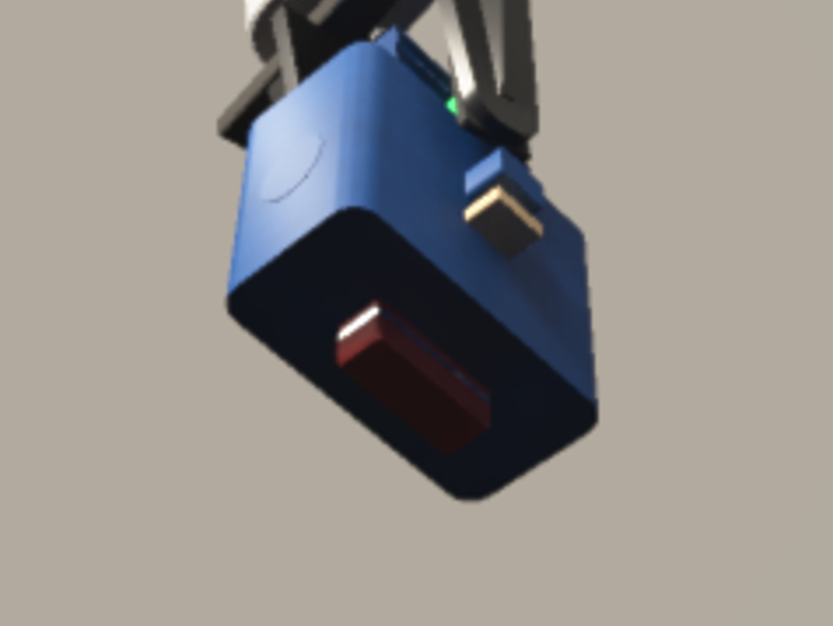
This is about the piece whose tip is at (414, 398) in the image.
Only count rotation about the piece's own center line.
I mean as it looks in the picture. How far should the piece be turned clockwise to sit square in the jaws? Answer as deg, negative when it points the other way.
-9
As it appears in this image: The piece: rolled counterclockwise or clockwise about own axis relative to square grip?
clockwise
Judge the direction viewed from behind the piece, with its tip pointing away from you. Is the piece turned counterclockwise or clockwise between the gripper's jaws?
counterclockwise
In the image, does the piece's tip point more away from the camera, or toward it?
toward
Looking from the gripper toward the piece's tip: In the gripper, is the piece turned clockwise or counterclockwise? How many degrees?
9° counterclockwise
